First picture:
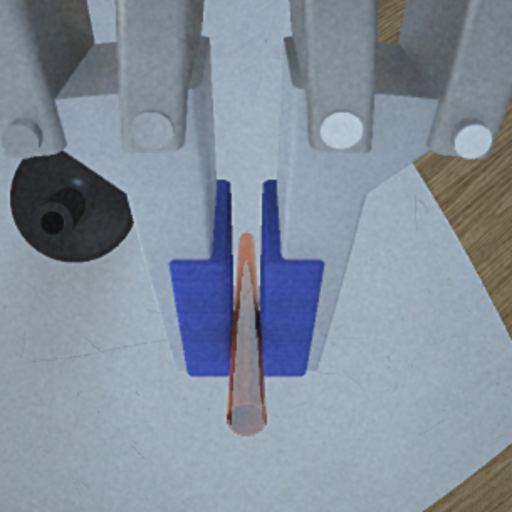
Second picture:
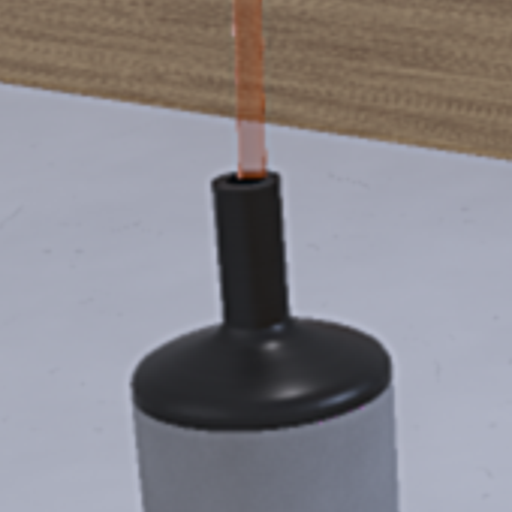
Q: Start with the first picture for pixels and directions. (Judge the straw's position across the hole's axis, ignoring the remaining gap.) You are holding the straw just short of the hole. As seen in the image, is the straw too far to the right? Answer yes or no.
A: Yes
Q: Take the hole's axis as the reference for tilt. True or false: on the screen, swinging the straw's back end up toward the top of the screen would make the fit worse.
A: True
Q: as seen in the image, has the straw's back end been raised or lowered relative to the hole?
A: it's been raised.
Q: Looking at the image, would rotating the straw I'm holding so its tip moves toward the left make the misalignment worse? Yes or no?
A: No
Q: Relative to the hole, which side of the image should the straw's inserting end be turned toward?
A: Left
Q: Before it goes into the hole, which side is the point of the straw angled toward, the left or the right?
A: It's angled toward the right.
